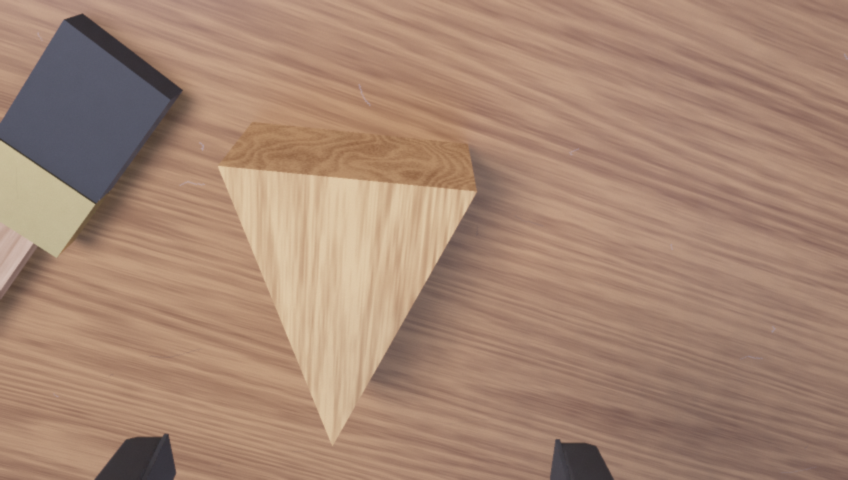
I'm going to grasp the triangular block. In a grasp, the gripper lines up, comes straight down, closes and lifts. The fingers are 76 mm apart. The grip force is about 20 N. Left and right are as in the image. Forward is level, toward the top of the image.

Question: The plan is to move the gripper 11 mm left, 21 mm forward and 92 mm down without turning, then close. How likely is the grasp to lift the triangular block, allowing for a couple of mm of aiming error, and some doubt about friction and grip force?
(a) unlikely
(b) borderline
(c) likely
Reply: b

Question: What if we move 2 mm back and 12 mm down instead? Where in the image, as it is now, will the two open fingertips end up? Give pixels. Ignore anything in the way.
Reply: [193, 418] and [541, 423]

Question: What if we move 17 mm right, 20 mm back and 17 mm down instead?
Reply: [281, 465] and [603, 469]

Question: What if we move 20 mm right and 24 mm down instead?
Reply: [294, 375] and [620, 380]
